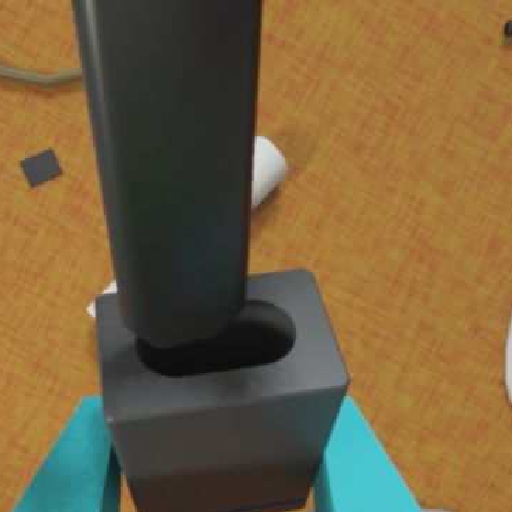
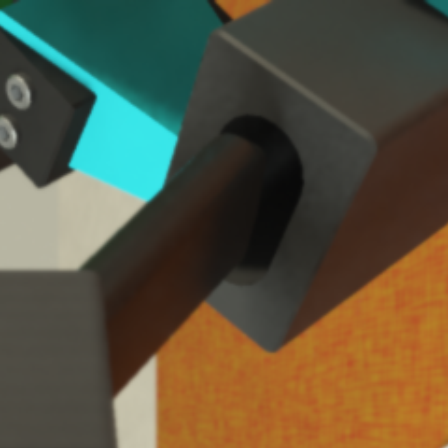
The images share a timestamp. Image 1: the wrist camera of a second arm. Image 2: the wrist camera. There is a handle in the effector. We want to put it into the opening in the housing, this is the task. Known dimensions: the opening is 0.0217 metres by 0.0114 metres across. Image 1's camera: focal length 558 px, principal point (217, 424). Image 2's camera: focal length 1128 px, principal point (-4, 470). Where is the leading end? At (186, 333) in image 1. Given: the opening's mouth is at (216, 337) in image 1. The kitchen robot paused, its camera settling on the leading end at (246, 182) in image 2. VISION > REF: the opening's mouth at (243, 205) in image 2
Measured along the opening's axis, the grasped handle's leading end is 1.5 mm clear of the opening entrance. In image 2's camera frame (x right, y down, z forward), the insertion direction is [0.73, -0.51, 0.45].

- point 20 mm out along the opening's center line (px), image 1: (215, 213)
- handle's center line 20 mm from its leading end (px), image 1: (178, 184)
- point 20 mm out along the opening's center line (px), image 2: (117, 285)
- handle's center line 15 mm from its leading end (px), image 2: (169, 261)
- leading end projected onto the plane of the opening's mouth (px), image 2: (255, 176)
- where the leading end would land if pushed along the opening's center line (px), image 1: (186, 340)
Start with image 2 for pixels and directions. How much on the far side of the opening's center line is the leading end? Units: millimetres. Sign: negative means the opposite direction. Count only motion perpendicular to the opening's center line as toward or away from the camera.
-4
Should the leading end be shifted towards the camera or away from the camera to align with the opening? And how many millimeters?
4 mm away
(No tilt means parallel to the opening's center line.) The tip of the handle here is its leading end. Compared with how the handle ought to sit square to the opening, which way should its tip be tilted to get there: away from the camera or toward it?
Toward it
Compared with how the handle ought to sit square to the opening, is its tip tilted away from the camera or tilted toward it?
Away from the camera
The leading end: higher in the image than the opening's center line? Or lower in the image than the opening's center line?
higher
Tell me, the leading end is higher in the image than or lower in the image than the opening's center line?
higher
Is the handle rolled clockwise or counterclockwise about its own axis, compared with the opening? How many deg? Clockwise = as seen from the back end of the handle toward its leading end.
9.7° counterclockwise
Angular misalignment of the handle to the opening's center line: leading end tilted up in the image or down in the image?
up
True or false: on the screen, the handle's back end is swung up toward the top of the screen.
False
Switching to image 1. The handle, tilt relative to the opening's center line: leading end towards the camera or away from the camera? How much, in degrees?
10.3° towards
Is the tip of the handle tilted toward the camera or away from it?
toward
